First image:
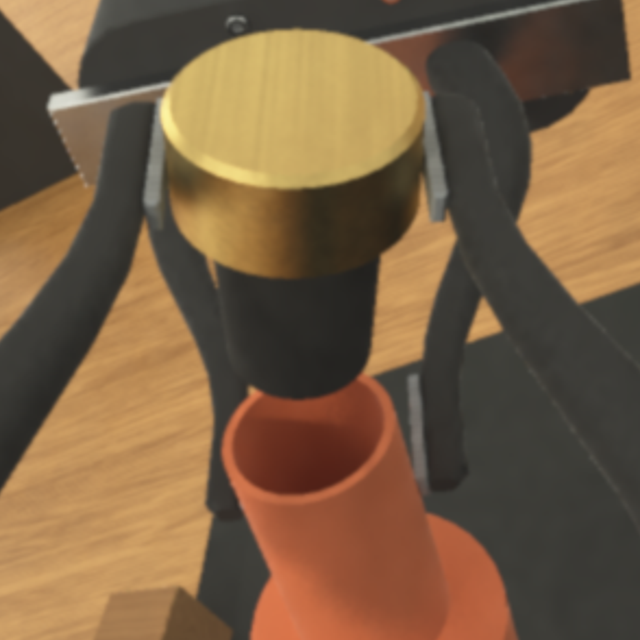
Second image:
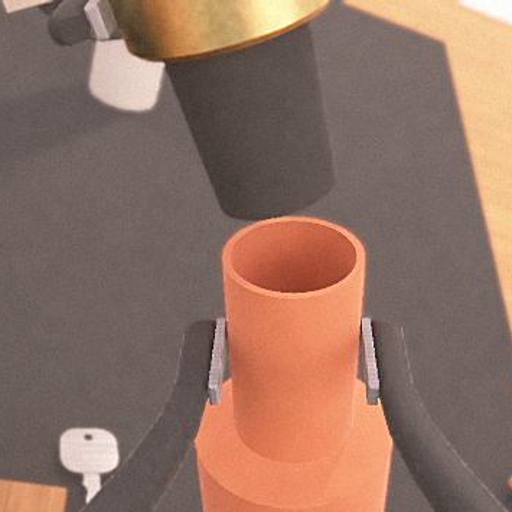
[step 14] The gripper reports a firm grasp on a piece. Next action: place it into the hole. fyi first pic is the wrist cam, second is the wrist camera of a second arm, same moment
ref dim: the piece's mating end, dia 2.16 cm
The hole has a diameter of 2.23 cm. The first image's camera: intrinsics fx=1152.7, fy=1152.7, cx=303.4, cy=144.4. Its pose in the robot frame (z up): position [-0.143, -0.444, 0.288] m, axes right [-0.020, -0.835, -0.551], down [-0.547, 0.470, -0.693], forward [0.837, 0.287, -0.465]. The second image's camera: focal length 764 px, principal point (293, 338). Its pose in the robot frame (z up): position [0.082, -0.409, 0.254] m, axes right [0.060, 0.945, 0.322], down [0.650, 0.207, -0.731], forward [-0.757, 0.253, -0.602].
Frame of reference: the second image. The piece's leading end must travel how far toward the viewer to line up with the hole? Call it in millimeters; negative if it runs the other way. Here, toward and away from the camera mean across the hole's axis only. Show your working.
The second image: leading end at (278, 189), hole at (293, 254)
The first image: leading end at (299, 343), hole at (307, 430)
Let g be the gap along the axis, d the offset away from the second image's camera, and s the offset to the right in the second image
s ≈ -2.5 mm
In the second image it looks 10.5 mm out along the axis: 0.83 g + 0.57 d + 0.01 s = 10.5
In the first image it looks 11.2 mm out along the axis: 0.7 g - 0.68 d + 0.21 s = 11.2
Solving: g = 14.4 mm, d = -2.5 mm
=> -2.5
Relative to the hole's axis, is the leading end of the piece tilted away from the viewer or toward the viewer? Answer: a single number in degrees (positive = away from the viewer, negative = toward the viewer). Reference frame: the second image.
-4
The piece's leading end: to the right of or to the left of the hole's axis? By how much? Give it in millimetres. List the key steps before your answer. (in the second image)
Leading end at (278, 189), hole at (293, 254)
Gap along the axis ≈ 14.4 mm
Pushed straight in, it lands at (279, 262)
Its miss has a component of 14.6 px to the left
Scale that way ≈ 5.73 px/mm
Offset = 14.6 / 5.73 = 2.5 mm
=> left, 2.5 mm
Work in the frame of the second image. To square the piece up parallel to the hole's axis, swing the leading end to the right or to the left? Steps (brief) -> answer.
Leading end at (278, 189)
20 mm back along its center line: (243, 66)
If it were straight, that would be at (276, 66)
The difference has a component of 33.0 px to the left
At about 6.9 px/mm, that's 33.0 / 6.9 = 4.8 mm
Its rear end leans asin(4.8 / 20) = 14° that way, so its leading end points to the right
=> left
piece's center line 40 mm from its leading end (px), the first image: (293, 104)
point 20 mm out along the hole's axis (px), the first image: (269, 328)
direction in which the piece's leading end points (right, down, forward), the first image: [0.02, 0.79, 0.61]
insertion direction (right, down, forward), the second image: [0.00, 0.76, 0.65]
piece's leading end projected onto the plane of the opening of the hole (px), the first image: (325, 415)
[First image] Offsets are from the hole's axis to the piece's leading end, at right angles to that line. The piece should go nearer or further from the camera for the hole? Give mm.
Nearer, 1.6 mm.
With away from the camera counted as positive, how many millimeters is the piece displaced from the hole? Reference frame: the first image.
1.6 mm
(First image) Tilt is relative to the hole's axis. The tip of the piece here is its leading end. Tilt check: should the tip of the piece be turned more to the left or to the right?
right
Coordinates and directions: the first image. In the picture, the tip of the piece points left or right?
left
